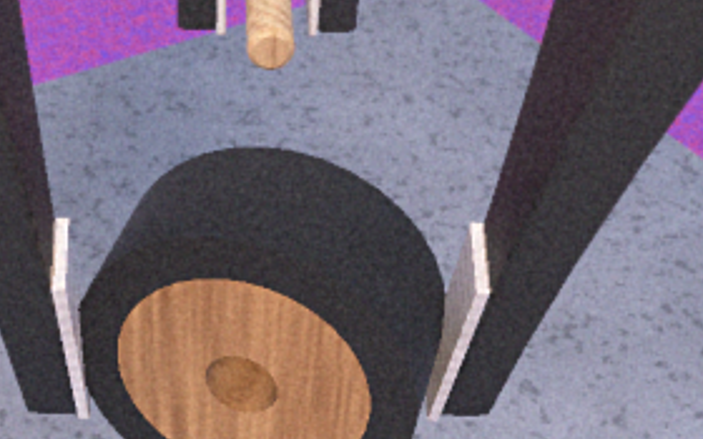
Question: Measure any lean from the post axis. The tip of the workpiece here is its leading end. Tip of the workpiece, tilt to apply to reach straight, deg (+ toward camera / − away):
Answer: 2.5°
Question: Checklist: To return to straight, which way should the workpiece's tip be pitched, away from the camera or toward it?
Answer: The tip should be pitched 2.5° toward the camera.
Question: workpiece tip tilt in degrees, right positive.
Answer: 17.5
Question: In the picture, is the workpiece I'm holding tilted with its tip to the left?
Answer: No
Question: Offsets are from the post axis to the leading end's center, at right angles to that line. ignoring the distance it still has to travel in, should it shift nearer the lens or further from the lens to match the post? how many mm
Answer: nearer the lens, 2 mm
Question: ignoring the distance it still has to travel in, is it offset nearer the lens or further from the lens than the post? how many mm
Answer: further from the lens, 2 mm
